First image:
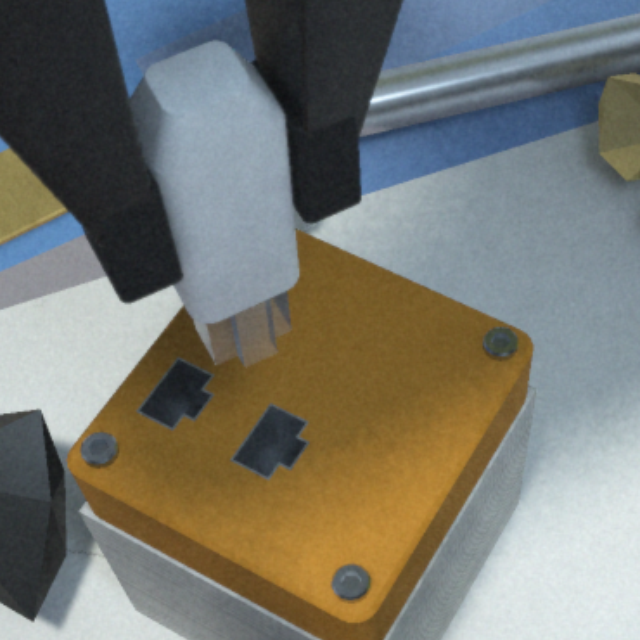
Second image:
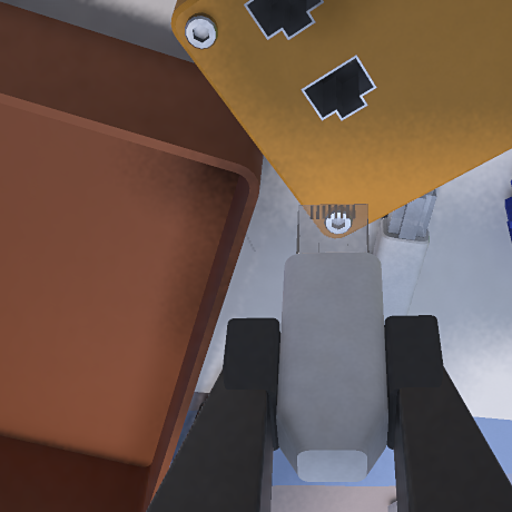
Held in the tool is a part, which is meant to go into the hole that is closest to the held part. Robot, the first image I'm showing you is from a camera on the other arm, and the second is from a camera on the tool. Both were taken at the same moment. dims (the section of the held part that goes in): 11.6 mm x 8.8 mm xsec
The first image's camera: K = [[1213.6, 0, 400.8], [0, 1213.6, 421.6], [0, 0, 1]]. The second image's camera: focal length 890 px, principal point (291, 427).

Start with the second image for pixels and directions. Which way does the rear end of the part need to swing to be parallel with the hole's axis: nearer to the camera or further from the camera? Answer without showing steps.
nearer
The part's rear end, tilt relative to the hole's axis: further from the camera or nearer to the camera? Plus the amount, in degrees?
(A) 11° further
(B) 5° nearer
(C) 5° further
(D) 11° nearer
C
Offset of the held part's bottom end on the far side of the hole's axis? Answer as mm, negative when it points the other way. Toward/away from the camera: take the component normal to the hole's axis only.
+4.0
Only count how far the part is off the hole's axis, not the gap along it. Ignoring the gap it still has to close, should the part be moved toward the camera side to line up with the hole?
Yes
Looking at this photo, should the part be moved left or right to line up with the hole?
It should be moved right.
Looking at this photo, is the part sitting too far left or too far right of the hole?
It's sitting too far left.
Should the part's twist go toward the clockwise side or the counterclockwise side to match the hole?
counterclockwise
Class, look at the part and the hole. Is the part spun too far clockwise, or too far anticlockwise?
clockwise
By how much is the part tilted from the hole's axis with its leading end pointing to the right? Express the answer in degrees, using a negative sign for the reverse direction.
0
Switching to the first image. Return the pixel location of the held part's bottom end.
(243, 330)
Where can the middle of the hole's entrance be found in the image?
(269, 441)
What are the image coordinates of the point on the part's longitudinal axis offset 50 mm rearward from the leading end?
(199, 91)
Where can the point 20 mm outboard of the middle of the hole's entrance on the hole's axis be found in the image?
(255, 379)
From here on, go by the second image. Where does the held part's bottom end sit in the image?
(333, 219)
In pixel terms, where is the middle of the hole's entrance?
(338, 88)
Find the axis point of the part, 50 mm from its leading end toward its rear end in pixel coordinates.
(332, 453)
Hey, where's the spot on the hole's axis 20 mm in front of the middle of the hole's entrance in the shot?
(339, 139)
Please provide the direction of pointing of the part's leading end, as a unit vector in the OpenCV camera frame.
[0.03, -0.78, 0.62]
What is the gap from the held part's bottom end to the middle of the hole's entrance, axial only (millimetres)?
39.9 mm
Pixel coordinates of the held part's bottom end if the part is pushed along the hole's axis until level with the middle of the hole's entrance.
(333, 107)
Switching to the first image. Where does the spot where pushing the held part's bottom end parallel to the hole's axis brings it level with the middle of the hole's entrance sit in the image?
(274, 462)
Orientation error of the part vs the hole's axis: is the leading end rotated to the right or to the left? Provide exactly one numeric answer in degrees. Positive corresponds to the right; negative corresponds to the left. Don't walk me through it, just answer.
-1
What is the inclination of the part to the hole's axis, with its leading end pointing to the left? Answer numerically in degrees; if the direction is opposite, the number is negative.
+1
